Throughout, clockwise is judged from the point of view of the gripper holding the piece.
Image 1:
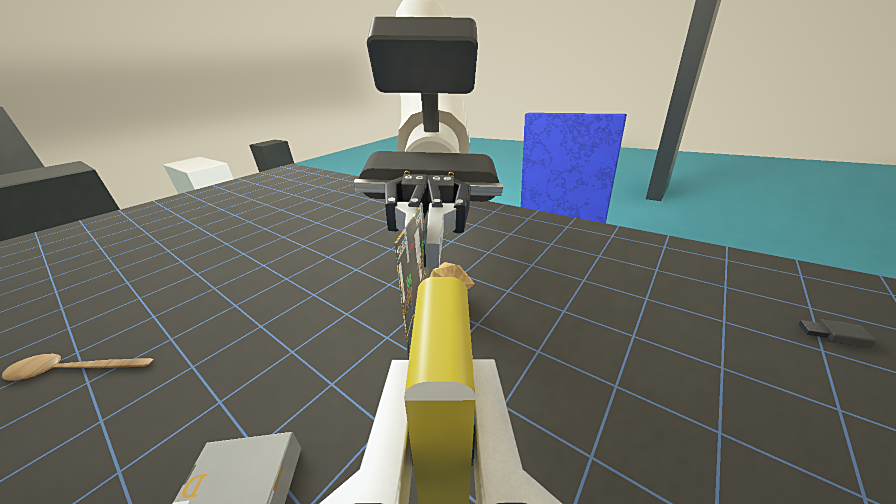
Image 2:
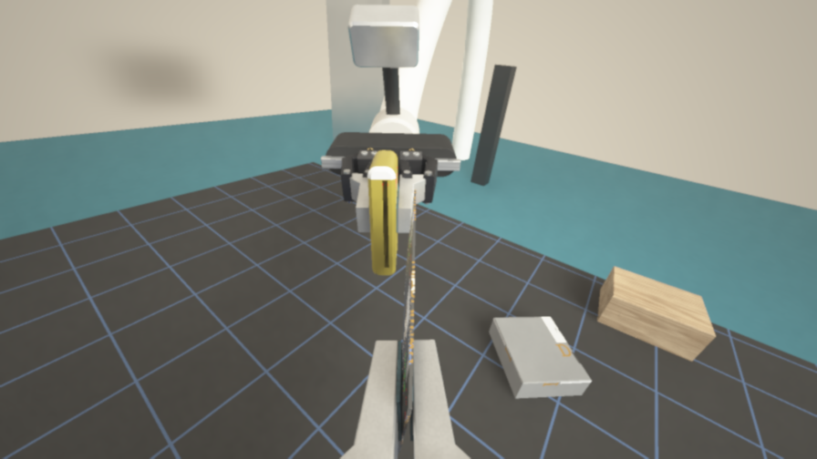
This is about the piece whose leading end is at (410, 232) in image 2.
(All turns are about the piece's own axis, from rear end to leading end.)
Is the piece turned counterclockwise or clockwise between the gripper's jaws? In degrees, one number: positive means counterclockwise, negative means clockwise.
-5
